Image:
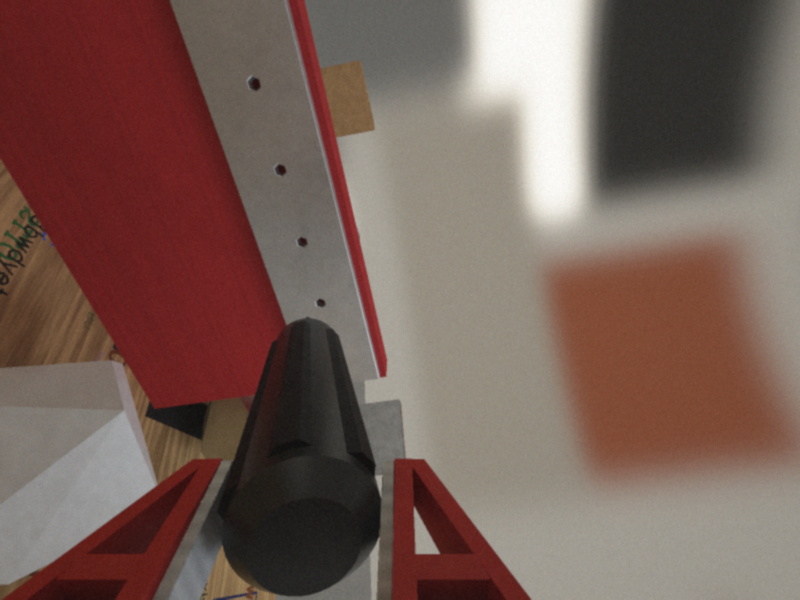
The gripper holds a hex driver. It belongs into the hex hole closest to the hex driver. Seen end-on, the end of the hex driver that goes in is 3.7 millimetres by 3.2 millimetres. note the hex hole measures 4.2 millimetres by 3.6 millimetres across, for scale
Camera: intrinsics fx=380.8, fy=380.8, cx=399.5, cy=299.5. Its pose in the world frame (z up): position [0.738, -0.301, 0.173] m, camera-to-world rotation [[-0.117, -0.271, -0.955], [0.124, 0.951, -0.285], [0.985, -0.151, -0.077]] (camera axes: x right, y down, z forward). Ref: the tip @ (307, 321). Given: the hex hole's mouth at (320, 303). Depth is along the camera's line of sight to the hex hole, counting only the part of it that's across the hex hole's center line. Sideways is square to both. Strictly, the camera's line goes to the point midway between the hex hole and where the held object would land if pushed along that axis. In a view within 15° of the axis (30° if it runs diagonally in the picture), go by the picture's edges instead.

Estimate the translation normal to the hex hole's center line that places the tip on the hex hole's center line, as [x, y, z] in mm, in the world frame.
[-0.7, 0.8, 1.6]
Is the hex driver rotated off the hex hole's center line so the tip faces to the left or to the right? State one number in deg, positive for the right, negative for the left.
-5
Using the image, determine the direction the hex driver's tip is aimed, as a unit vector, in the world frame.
[-0.84, -0.47, -0.27]
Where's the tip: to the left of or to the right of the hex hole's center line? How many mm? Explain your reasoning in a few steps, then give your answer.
Tip at (307, 321), hex hole at (320, 303)
Gap along the axis ≈ 15.8 mm
Pushed straight in, it lands at (315, 301)
Its miss has a component of 4.7 px to the left
Scale that way ≈ 2.46 px/mm
Offset = 4.7 / 2.46 = 1.9 mm
Final answer: 1.9 mm left
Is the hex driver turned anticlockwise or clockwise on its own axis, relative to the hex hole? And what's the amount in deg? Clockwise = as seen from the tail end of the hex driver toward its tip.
Hard to tell from this view: somewhere between 26° clockwise and 4° anticlockwise. I'd look again from closer, or from another side.
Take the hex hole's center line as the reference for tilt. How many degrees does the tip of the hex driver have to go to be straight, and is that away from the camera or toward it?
21°, toward the camera
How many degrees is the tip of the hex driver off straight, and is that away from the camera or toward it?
21°, away from the camera
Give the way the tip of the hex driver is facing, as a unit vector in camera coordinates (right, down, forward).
[-0.23, -0.18, 0.96]
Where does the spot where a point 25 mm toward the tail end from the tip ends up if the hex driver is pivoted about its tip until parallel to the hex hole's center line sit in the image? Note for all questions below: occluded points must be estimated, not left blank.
(290, 361)
